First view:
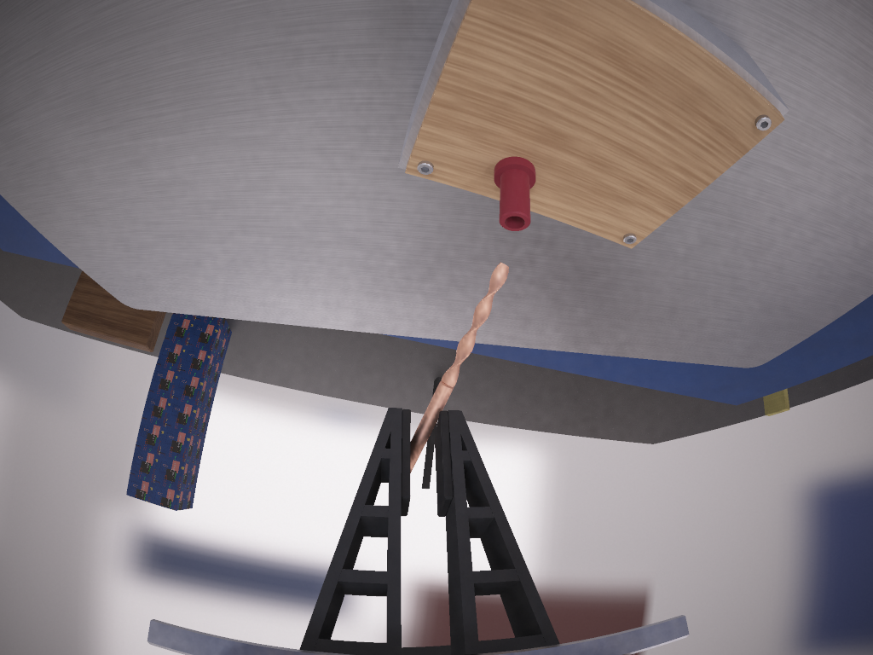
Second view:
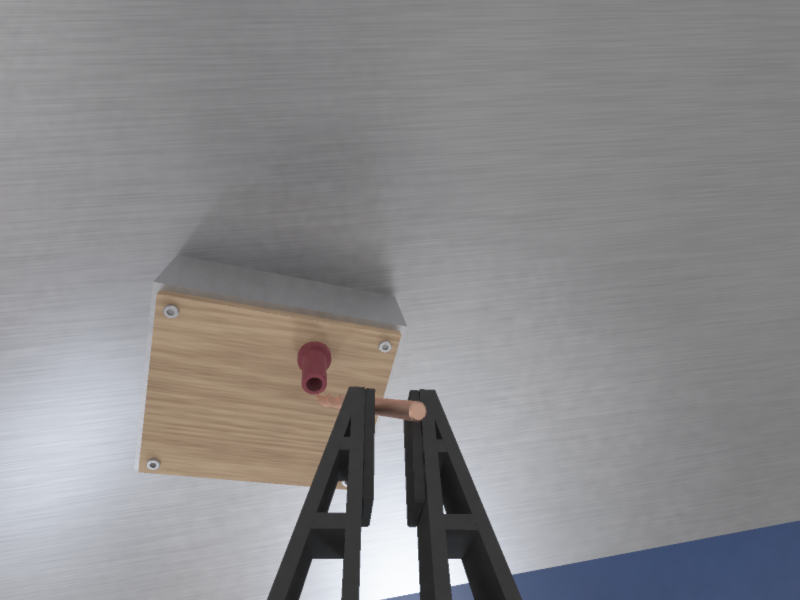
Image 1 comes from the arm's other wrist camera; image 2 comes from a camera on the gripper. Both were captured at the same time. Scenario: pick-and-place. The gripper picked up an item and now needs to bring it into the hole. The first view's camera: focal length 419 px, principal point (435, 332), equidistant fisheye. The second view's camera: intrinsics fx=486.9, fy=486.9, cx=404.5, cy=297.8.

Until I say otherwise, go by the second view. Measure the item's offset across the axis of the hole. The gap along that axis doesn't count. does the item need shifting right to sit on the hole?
no
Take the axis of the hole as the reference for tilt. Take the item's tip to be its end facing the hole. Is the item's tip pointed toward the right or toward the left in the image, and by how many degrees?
Toward the left, 17.5°
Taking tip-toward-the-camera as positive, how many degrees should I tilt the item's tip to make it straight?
30.1 degrees
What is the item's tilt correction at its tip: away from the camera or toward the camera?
The tip needs 30.1° toward the camera.
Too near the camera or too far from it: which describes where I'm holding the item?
Too near the camera.
